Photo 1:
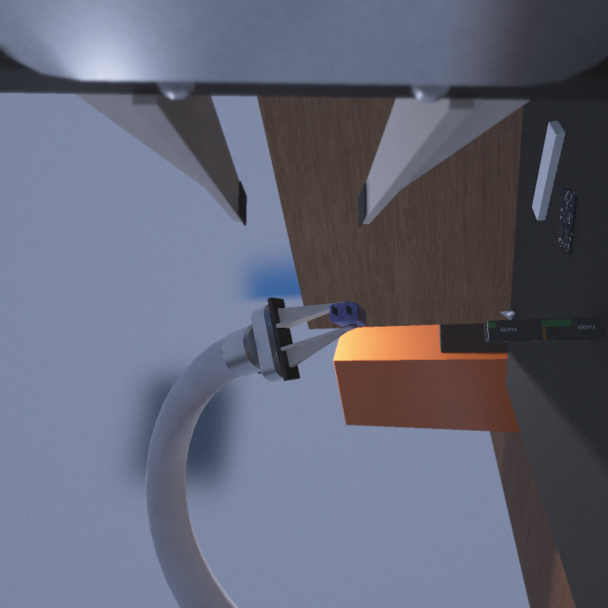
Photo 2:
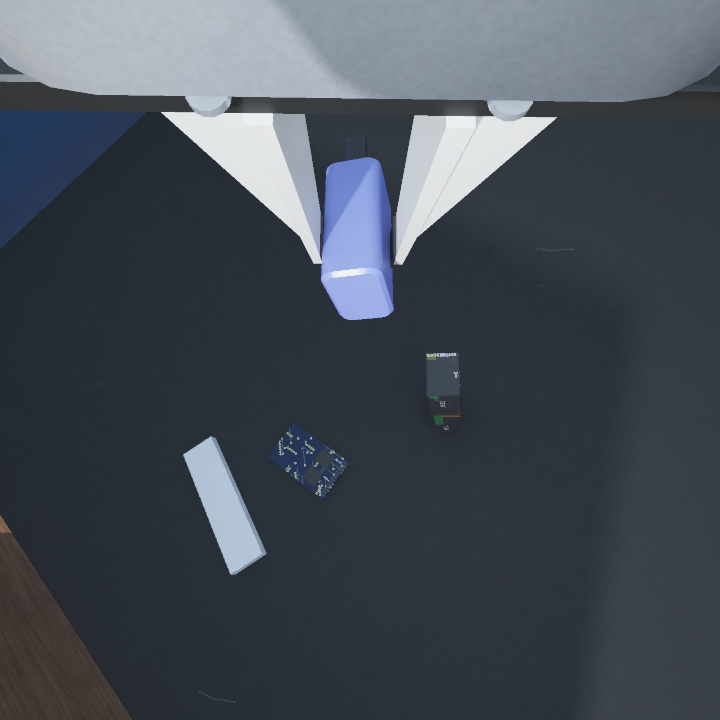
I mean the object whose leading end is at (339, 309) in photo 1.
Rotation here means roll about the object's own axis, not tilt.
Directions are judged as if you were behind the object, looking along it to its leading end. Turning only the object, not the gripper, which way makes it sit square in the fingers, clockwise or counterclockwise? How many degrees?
Clockwise, 13°

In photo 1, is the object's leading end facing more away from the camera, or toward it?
Toward

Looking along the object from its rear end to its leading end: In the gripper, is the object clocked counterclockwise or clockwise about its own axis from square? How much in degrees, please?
Counterclockwise, 13°

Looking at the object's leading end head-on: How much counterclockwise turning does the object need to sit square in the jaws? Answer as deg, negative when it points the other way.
13
